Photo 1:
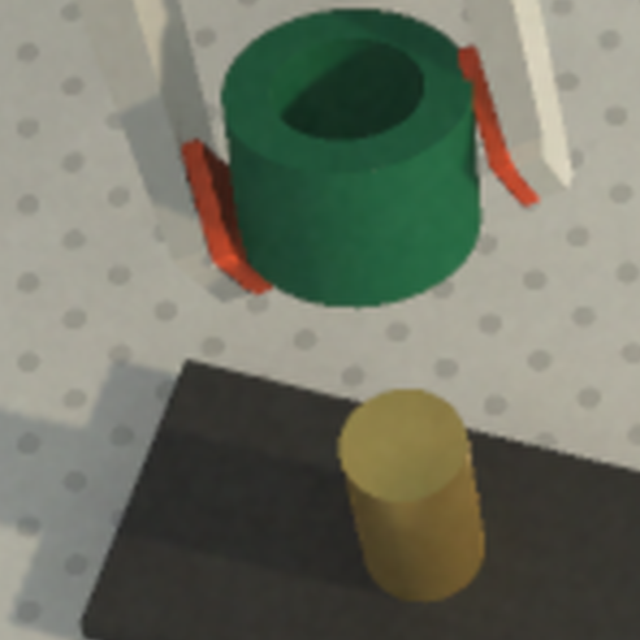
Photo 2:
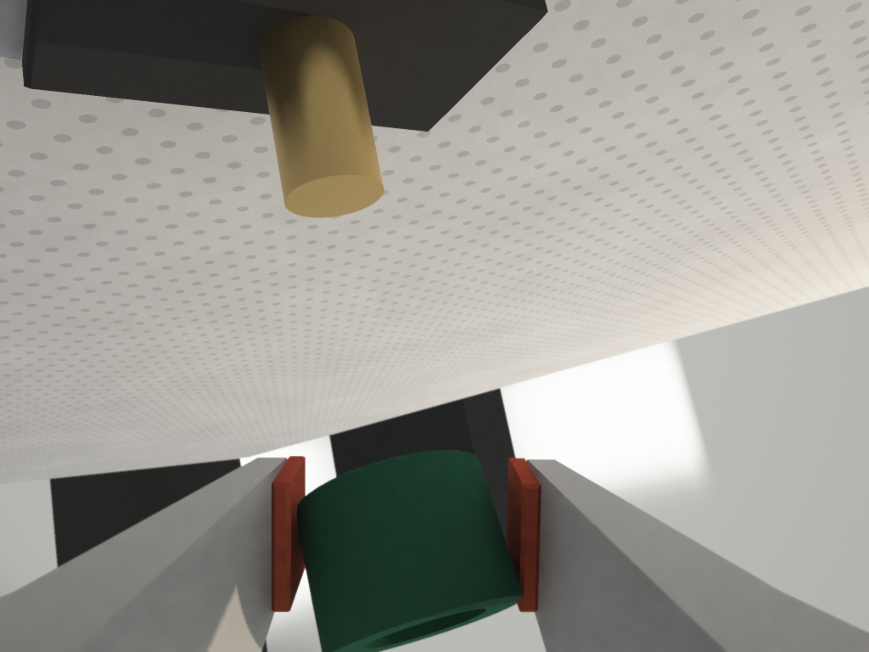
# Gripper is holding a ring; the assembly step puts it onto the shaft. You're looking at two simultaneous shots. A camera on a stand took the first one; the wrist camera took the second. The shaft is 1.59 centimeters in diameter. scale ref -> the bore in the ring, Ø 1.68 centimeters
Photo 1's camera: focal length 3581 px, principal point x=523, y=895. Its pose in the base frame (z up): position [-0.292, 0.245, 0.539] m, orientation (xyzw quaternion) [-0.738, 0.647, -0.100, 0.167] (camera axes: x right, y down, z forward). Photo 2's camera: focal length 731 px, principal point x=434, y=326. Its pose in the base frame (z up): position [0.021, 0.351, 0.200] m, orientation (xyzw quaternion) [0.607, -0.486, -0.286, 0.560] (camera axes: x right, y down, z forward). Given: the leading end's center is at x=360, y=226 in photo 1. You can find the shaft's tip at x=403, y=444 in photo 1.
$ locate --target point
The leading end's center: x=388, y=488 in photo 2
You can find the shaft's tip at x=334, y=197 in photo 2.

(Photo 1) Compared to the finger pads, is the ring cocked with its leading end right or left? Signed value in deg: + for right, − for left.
-16
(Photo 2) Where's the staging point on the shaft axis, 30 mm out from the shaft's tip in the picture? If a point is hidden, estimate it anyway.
x=368, y=381
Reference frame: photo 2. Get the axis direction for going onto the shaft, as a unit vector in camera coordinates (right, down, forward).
[-0.20, -0.96, 0.21]
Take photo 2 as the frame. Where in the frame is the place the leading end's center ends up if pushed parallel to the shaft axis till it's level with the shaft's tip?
x=334, y=192
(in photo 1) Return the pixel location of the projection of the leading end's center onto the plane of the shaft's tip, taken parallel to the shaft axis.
x=401, y=430
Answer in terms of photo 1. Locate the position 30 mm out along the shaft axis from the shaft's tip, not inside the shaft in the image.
x=377, y=316
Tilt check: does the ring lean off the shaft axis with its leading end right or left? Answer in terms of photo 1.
Left
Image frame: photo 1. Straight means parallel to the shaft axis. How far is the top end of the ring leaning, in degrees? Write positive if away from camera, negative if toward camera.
+15°
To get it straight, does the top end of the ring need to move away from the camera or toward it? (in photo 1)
Toward
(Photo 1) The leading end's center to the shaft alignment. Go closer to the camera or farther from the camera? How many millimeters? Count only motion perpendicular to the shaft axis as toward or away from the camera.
2 mm closer
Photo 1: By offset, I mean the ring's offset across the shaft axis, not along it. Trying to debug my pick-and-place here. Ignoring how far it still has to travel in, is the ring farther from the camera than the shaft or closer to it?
Farther
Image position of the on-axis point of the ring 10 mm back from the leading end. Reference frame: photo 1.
x=353, y=156
